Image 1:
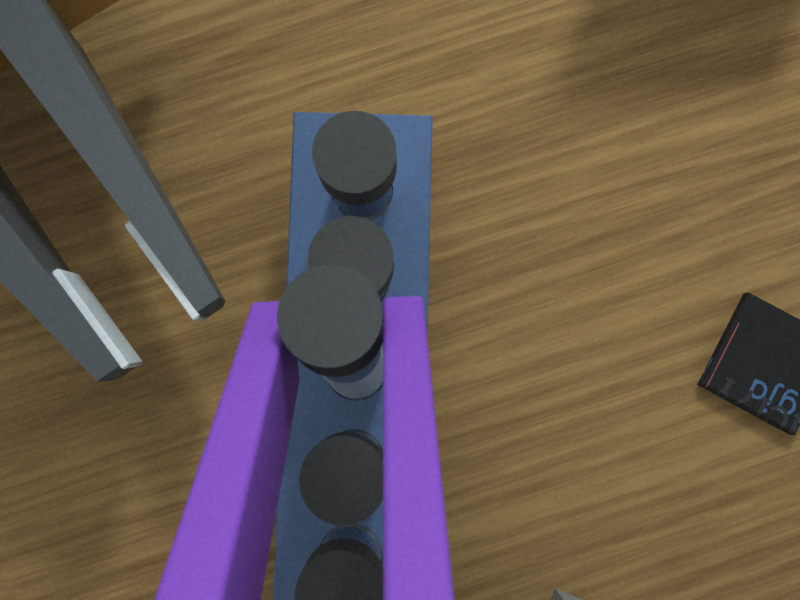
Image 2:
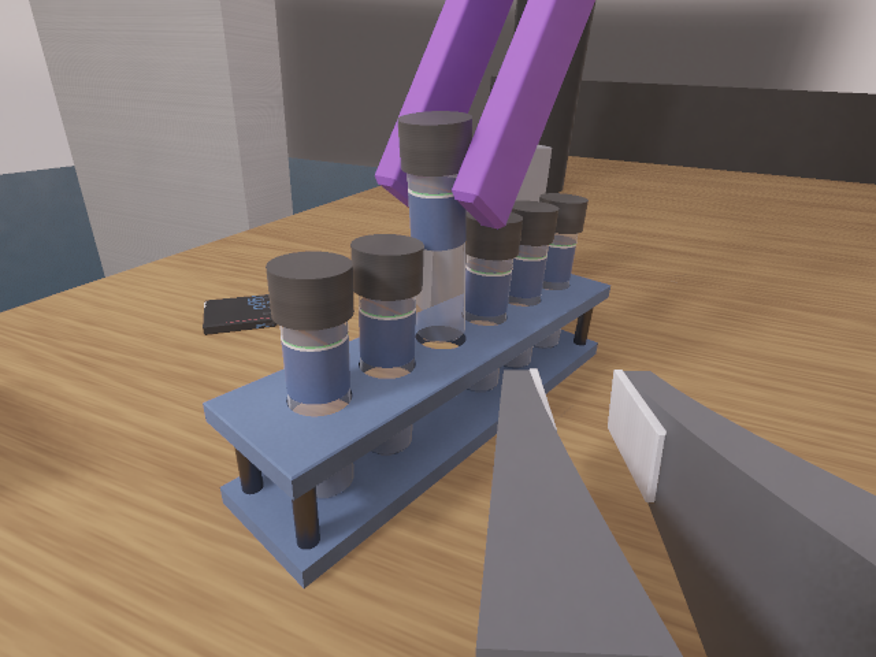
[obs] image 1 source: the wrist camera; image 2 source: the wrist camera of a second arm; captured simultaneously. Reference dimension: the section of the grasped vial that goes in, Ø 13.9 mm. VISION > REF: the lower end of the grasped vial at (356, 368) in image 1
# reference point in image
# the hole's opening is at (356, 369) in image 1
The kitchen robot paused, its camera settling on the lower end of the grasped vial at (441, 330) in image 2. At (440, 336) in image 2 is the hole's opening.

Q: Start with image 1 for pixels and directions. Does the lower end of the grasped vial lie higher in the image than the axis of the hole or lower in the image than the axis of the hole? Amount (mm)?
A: Higher, 0.1 mm
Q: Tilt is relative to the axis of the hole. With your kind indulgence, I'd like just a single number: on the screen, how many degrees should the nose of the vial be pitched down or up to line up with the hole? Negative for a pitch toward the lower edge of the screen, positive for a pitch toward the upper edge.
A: +8°
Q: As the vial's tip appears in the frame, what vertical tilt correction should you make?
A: Tip tilted up
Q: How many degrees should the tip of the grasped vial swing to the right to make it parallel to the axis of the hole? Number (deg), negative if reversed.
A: -1
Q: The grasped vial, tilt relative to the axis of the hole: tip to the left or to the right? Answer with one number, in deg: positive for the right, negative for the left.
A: 1
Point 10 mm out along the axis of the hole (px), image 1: (353, 368)
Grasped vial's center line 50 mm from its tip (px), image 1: (333, 323)
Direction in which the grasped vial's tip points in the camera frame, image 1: [0.02, 0.23, 0.97]
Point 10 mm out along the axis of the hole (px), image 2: (442, 305)
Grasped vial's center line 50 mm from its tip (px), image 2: (435, 148)
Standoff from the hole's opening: 2.0 mm
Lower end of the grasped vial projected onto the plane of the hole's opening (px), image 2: (440, 337)
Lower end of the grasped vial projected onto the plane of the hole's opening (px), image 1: (356, 368)
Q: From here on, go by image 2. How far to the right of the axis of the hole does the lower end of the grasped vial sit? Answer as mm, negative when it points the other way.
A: -0.1
